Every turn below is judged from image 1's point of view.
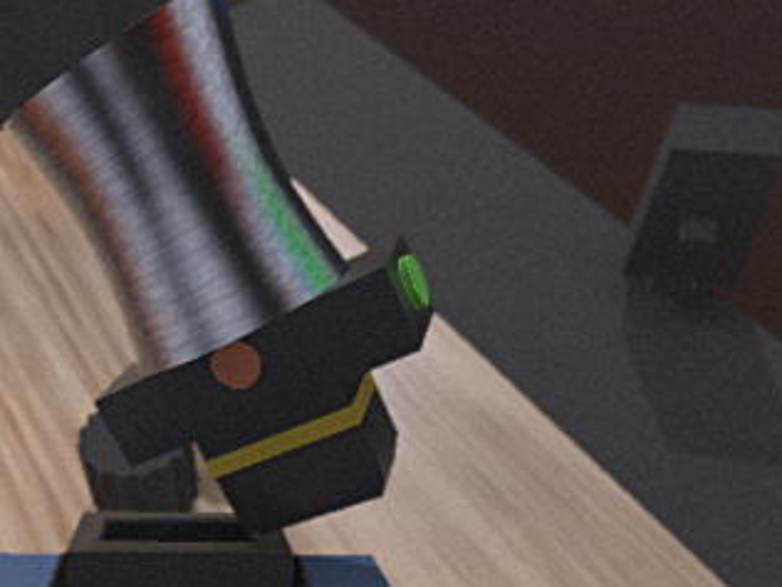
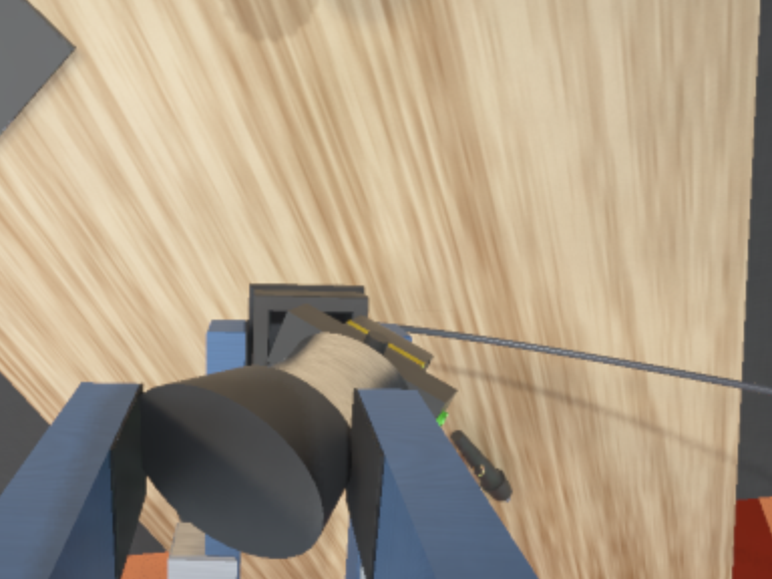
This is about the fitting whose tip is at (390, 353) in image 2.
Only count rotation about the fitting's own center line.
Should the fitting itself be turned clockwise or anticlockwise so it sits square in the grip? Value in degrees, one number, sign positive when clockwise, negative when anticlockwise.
-21

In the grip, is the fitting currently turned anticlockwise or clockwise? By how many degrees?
clockwise, 21 degrees
